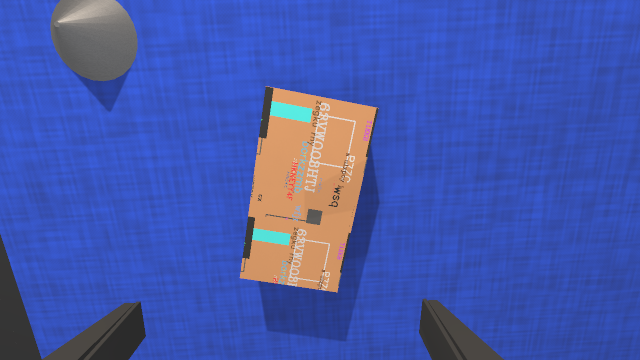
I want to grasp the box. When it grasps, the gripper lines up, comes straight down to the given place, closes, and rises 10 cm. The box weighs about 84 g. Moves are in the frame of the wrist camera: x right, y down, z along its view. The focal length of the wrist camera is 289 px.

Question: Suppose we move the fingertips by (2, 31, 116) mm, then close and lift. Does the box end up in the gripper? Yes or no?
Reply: No
